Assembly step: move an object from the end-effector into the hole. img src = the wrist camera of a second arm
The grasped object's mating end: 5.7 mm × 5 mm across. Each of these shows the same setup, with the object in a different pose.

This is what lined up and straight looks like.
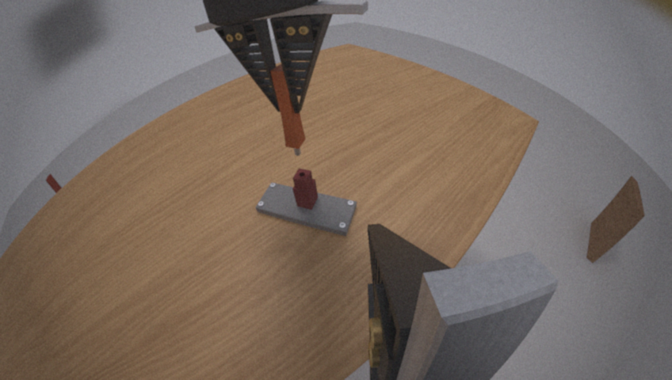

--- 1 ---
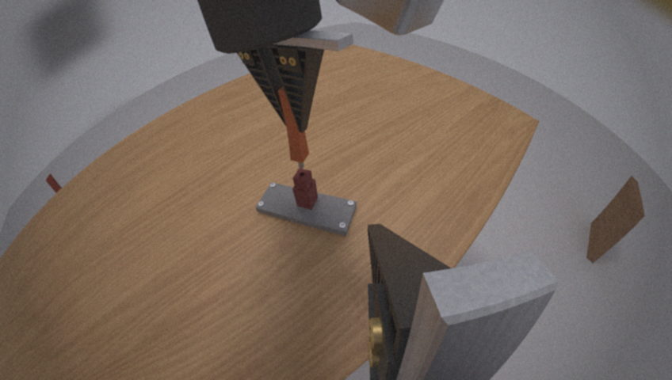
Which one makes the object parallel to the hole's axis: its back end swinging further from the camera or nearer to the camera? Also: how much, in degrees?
0°
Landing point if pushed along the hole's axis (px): (302, 173)
